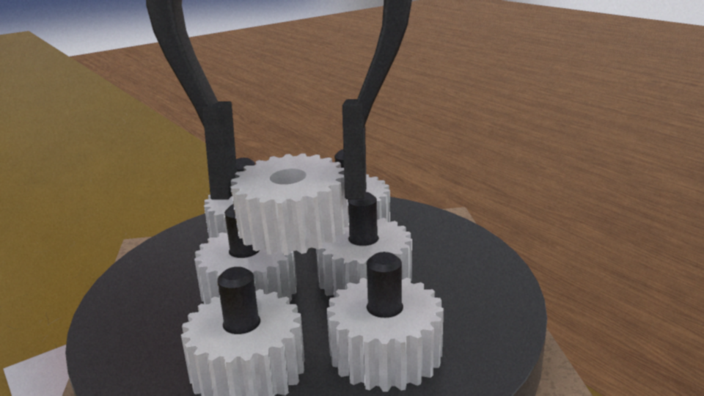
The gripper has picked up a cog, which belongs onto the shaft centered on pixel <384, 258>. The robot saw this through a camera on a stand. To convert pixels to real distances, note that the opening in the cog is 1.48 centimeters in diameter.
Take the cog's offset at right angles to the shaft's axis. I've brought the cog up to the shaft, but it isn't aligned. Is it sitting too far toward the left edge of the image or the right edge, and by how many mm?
The left edge, 35.1 mm

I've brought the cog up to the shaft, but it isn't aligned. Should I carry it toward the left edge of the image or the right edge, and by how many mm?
The right edge, 35.1 mm

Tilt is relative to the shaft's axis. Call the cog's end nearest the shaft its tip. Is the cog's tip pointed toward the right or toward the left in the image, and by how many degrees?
Toward the right, 2°

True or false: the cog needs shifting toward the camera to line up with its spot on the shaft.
True
